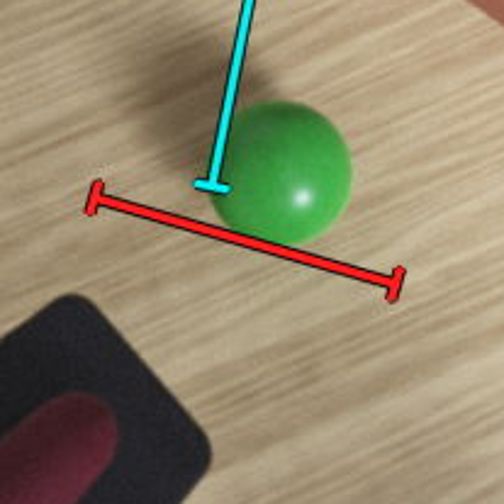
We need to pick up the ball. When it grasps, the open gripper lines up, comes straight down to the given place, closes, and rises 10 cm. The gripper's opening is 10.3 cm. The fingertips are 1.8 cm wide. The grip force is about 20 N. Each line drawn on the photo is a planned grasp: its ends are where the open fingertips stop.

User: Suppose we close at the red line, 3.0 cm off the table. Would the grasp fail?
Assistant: Yes.
